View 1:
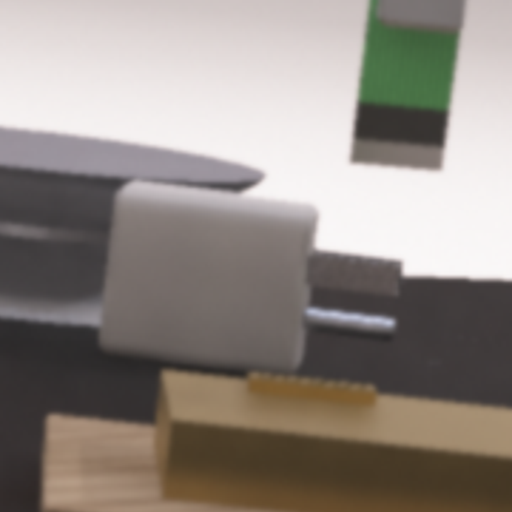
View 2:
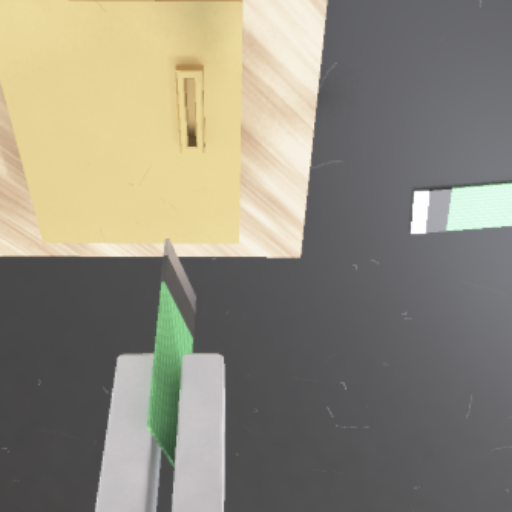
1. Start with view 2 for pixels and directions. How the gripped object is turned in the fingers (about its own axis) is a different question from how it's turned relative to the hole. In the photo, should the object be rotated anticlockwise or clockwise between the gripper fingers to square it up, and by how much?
It should be rotated 14° clockwise between the fingers.
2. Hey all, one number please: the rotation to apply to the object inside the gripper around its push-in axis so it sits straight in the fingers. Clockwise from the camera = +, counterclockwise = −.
14°
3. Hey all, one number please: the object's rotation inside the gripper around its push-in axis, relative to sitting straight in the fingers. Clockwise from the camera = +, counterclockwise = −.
-14°
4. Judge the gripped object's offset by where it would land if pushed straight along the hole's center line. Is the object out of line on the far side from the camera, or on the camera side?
On the far side from the camera, 9 mm.
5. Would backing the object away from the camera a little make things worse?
Yes
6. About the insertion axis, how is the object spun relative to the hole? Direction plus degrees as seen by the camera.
CCW 15°
